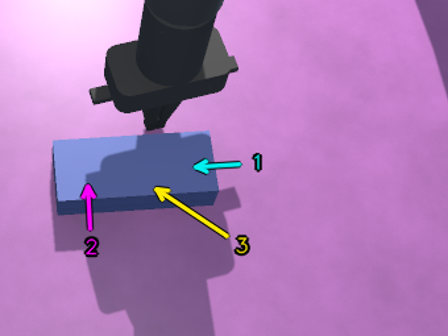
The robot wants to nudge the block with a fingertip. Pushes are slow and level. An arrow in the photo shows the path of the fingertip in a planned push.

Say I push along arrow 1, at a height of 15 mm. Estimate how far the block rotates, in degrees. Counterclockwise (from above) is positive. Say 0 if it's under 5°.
0
